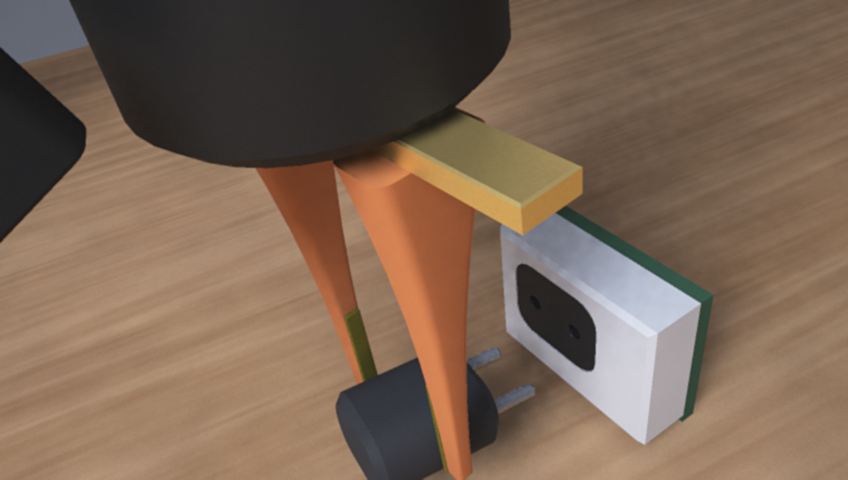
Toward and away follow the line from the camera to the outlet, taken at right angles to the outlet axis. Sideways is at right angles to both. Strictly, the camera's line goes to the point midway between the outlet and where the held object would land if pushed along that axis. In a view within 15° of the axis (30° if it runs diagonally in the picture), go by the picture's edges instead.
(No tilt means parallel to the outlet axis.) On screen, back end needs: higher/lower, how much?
Lower, 6°
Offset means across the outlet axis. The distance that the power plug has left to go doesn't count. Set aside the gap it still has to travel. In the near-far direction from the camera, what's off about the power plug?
It's too near the camera.
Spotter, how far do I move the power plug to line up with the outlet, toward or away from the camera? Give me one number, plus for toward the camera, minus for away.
-2 mm
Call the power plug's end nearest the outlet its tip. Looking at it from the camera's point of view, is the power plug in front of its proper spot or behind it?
front
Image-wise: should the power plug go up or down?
Up
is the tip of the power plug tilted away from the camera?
no
